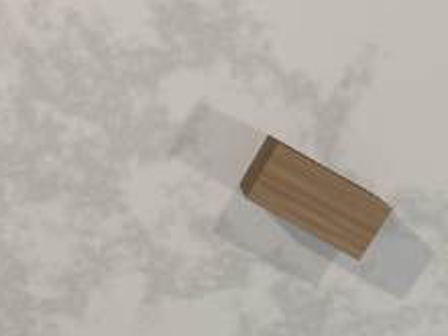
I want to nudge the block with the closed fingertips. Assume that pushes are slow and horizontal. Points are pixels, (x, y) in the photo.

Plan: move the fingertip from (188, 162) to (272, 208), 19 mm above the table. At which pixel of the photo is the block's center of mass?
(312, 195)

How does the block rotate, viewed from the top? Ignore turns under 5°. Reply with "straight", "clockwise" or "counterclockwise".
counterclockwise
